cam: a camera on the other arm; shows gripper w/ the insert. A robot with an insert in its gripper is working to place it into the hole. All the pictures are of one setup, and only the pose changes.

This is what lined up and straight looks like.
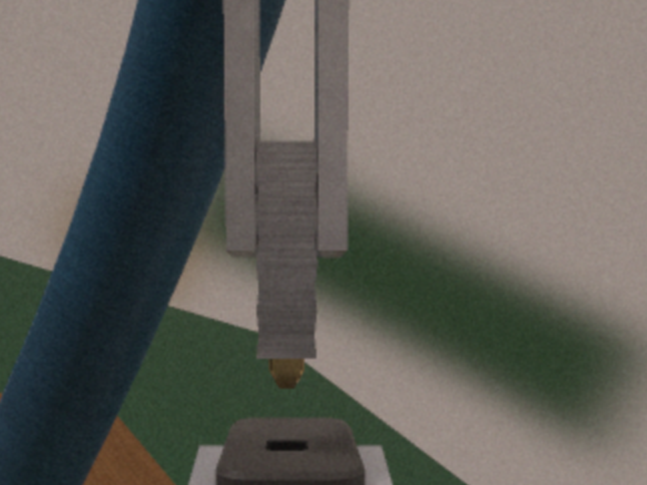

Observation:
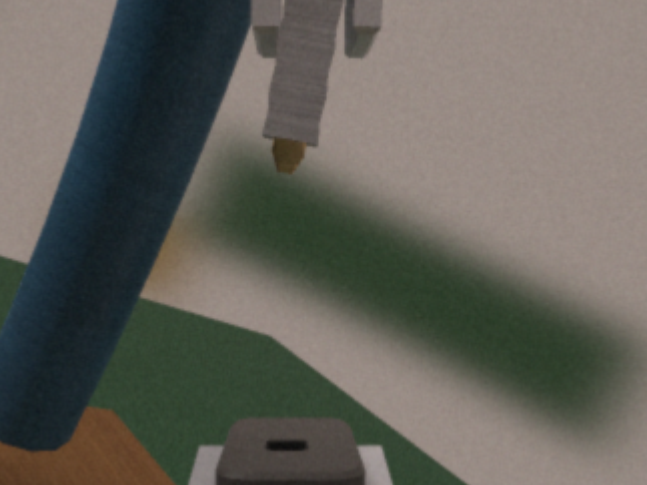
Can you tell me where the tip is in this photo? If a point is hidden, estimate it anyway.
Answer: [284, 173]

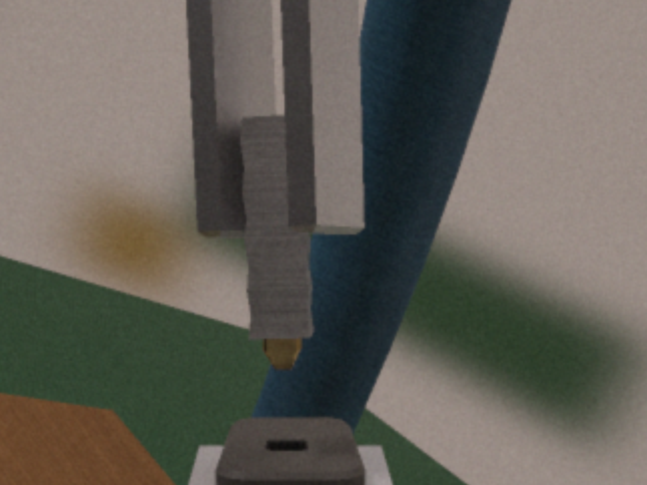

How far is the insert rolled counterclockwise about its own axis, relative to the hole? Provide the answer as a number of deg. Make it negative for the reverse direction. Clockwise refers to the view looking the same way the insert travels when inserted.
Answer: -5

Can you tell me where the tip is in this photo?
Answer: [283, 368]

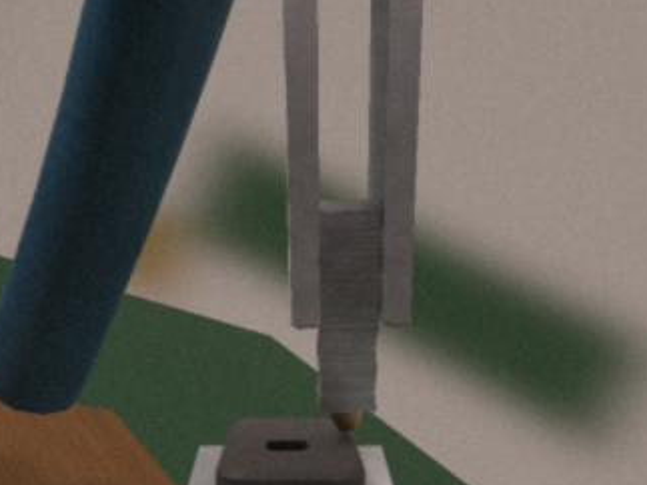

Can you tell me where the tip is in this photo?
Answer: [345, 427]

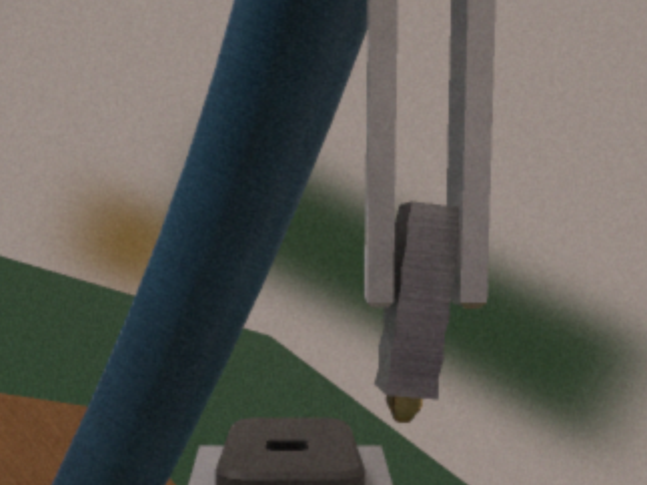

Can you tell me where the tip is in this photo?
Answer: [401, 421]

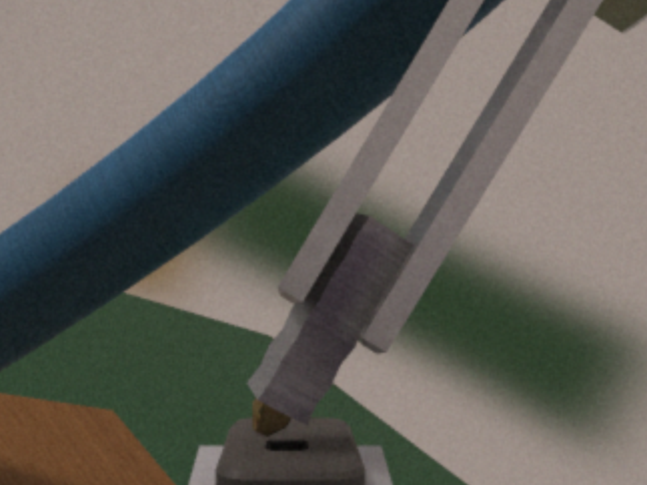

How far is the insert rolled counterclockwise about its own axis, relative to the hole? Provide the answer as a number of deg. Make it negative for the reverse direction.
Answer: 16

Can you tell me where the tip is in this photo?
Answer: [259, 431]

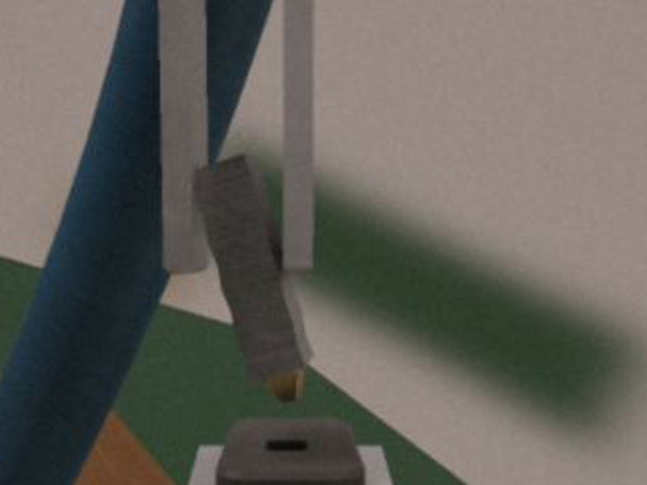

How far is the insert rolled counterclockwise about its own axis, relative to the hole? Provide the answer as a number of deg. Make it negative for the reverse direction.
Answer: -10

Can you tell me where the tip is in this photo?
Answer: [291, 399]

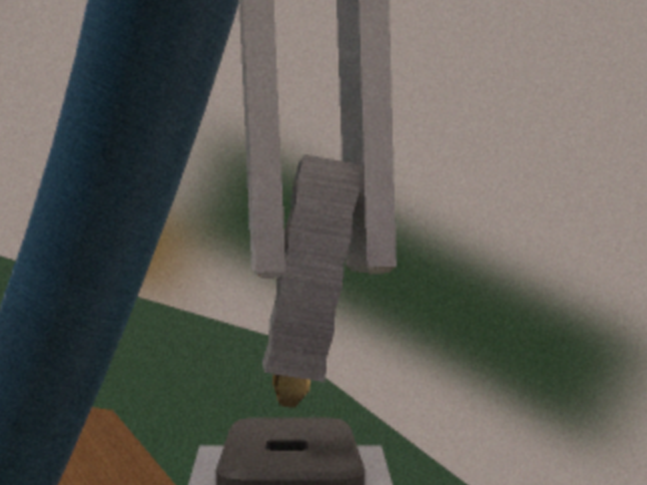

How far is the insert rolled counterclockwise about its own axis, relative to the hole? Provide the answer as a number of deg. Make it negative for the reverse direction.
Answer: 5

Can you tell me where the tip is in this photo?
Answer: [286, 405]
